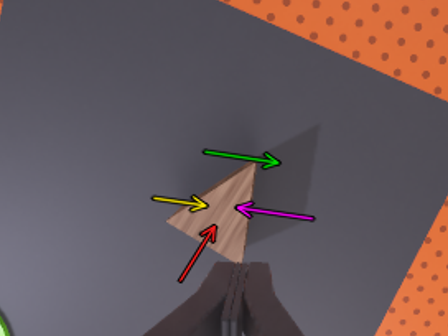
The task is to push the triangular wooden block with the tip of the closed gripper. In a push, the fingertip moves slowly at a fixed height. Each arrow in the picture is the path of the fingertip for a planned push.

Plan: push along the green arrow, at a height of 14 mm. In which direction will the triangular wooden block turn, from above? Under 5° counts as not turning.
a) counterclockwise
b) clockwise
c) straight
b
